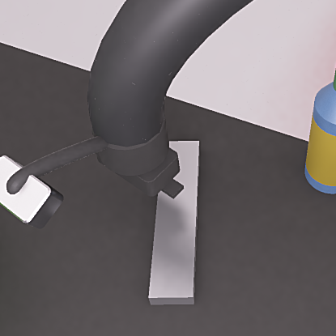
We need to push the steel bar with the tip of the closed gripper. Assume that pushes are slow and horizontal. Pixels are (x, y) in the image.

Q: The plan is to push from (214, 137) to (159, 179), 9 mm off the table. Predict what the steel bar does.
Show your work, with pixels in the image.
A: In the image, it goes mostly left.
The center of mass is at (177, 215).
The push's line passes above the center of mass.
Pushing left, above the center of mass, turns it counterclockwise.
Answer: It slides, and turns counterclockwise by about 20° (seen from above).
